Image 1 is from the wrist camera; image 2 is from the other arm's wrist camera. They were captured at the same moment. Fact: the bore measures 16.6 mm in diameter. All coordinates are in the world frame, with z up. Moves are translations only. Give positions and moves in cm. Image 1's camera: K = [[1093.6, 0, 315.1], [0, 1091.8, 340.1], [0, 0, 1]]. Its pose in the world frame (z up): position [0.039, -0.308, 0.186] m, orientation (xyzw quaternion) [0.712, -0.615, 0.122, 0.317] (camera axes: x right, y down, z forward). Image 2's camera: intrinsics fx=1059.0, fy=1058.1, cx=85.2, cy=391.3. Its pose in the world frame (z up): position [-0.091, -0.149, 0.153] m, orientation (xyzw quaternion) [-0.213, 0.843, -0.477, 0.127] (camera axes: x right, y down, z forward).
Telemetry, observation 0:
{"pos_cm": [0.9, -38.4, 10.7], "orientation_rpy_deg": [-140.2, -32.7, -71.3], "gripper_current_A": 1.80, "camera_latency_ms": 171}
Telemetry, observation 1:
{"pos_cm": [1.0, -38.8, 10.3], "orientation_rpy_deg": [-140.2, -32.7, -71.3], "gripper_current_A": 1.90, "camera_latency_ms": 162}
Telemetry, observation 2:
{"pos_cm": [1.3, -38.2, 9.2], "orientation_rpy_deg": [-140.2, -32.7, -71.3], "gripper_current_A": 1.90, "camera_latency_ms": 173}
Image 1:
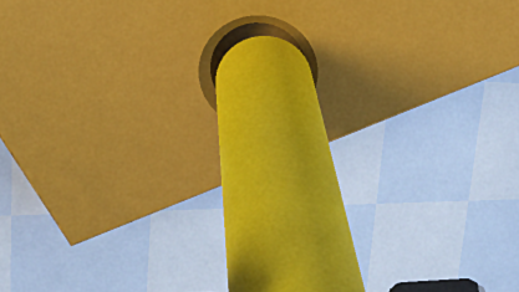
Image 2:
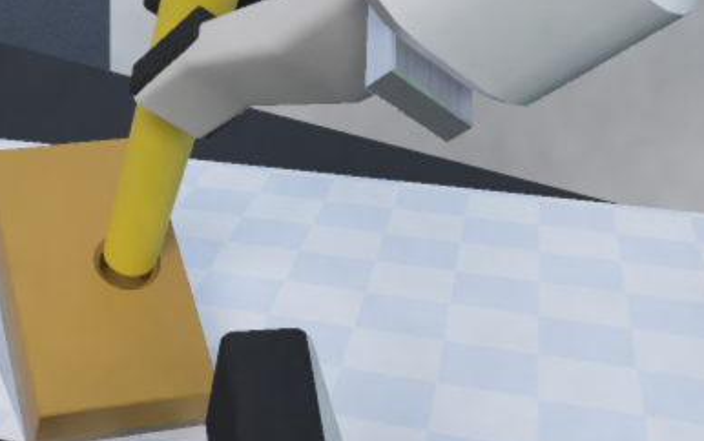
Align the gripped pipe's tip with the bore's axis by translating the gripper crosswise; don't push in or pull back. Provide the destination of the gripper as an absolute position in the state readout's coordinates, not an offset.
[1.3, -38.1, 9.2]
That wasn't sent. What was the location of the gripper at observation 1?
[1.0, -38.8, 10.3]
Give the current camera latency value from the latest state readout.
173 ms
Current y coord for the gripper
-38.2
